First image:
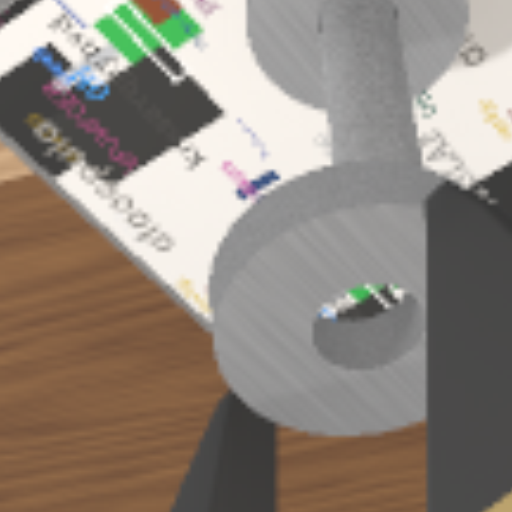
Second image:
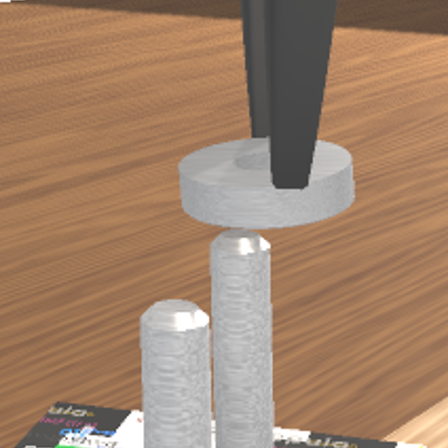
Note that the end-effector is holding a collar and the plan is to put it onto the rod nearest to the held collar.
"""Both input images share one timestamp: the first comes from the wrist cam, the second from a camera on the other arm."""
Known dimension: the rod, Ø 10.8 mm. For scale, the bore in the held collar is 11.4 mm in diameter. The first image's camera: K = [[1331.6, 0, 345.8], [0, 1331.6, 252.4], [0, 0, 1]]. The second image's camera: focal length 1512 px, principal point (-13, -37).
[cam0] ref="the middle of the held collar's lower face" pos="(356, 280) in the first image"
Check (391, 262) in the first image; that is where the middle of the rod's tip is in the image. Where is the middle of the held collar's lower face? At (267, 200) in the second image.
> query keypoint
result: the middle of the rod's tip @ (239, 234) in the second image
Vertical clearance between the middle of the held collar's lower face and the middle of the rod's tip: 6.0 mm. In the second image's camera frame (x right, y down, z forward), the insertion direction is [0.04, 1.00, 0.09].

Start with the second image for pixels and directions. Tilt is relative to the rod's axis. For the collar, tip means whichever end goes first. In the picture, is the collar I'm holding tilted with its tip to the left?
No

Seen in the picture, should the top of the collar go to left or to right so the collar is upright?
right

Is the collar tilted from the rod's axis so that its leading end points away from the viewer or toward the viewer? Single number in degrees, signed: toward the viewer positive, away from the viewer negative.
-4

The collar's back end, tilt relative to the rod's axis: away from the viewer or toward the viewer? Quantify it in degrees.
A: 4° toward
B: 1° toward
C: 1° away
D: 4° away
A

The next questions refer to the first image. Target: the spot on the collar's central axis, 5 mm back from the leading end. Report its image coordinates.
(364, 312)

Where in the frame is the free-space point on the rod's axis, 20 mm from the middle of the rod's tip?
(409, 396)

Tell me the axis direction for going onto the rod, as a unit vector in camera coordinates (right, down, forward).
[-0.06, -0.65, 0.76]

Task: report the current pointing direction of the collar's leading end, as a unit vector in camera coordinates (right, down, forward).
[-0.15, -0.63, 0.76]

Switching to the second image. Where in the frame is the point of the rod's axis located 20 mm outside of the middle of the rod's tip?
(236, 125)

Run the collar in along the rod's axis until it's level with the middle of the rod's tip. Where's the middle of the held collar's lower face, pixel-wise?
(268, 233)

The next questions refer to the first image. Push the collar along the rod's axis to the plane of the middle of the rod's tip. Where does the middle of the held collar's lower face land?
(352, 243)

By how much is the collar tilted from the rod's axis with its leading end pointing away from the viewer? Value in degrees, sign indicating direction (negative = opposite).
0
